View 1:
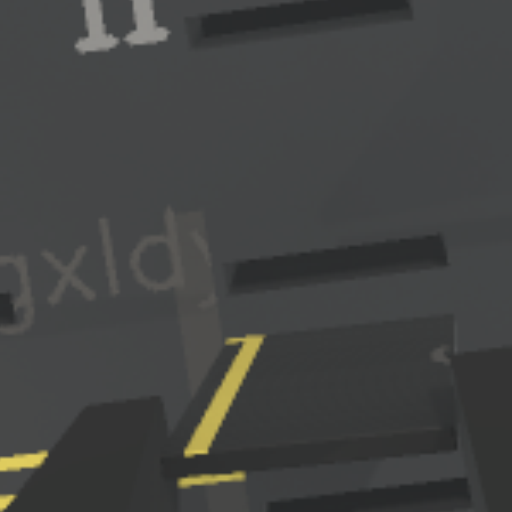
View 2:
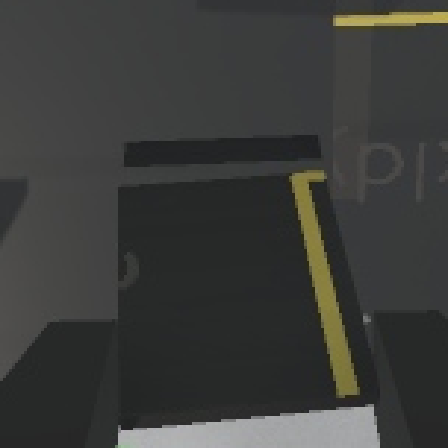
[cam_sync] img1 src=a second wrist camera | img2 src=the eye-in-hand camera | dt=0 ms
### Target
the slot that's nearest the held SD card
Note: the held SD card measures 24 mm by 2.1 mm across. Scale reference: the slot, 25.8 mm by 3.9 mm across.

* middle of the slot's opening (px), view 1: [335, 265]
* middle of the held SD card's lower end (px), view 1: [341, 335]
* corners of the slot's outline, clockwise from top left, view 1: [222, 263], [444, 233], [449, 266], [227, 296]
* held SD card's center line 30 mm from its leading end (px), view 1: [309, 444]
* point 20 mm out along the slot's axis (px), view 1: [331, 326]
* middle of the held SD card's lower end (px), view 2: [221, 184]
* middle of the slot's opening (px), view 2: [222, 150]
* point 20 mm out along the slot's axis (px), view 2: [226, 251]
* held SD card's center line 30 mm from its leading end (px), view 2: [249, 393]
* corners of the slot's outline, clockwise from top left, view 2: [121, 142], [323, 134], [322, 159], [122, 167]
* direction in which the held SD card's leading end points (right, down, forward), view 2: [-0.11, -0.47, 0.87]
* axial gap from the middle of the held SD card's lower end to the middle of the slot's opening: 12.6 mm
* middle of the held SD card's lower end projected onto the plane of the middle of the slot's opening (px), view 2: [219, 125]
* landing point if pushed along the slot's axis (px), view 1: [342, 296]

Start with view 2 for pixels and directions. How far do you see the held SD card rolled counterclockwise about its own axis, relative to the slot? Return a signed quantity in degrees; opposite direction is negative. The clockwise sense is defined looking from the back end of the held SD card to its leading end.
0

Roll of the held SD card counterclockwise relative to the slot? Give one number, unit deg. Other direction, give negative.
0

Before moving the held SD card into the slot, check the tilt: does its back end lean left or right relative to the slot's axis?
right

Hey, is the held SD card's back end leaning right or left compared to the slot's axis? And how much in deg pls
right, 4°

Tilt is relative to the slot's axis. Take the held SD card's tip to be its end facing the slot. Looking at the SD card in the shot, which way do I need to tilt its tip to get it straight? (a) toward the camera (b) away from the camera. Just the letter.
b

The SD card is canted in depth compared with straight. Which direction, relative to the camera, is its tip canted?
Toward the camera

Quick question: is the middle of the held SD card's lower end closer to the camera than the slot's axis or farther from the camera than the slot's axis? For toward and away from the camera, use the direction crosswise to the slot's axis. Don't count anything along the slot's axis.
closer

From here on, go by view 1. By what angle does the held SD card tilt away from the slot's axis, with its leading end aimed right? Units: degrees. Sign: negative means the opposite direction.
4
